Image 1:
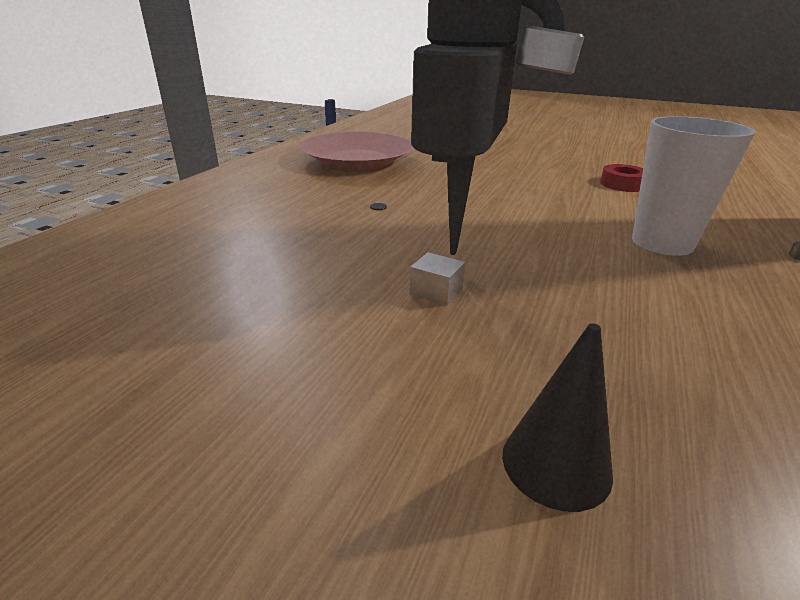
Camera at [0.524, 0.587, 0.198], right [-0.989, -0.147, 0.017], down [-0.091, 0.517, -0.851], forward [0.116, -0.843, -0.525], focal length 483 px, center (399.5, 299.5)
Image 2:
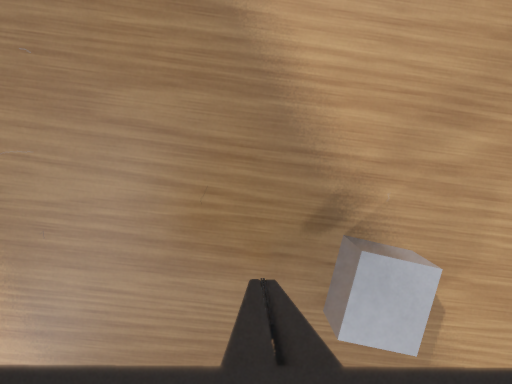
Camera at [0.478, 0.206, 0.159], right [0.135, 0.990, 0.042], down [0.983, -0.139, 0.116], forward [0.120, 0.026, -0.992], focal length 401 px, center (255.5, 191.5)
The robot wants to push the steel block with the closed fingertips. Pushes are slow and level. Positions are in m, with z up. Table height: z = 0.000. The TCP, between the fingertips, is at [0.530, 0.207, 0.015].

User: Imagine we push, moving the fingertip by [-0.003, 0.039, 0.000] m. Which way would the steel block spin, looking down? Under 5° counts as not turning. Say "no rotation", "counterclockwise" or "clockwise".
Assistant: clockwise

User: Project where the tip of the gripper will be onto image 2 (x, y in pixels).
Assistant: [366, 261]

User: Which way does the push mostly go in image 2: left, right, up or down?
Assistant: right

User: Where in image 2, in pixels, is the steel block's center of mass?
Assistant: [377, 291]
